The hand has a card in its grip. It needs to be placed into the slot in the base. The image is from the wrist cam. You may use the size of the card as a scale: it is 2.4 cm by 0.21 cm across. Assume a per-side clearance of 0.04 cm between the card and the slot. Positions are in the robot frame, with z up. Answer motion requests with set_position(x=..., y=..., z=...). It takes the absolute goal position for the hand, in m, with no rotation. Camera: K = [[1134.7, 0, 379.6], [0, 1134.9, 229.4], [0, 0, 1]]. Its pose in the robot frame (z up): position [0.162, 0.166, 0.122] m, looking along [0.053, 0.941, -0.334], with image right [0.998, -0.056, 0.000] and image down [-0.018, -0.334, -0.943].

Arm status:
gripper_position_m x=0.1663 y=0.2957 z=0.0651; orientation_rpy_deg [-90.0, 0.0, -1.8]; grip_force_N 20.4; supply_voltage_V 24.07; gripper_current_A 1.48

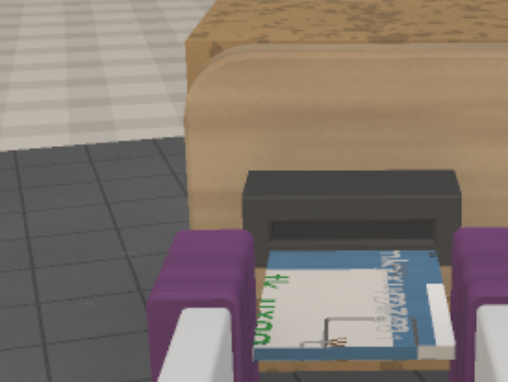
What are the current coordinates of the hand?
x=0.1663 y=0.2957 z=0.0651
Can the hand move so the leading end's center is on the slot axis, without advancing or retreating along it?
set_position(x=0.1662, y=0.2957, z=0.0652)
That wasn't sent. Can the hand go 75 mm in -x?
set_position(x=0.0913, y=0.2957, z=0.0651)
